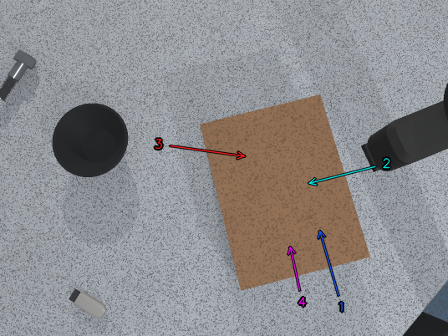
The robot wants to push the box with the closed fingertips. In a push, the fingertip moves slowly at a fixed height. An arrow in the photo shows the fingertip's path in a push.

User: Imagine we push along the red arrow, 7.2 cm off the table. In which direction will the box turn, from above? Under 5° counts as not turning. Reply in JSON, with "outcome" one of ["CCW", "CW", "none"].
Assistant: {"outcome": "CW"}

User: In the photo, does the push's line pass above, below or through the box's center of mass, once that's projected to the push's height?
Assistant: Above it

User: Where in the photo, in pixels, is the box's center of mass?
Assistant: (277, 191)

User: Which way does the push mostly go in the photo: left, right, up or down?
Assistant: right

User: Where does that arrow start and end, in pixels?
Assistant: From (170, 145) to (244, 156)
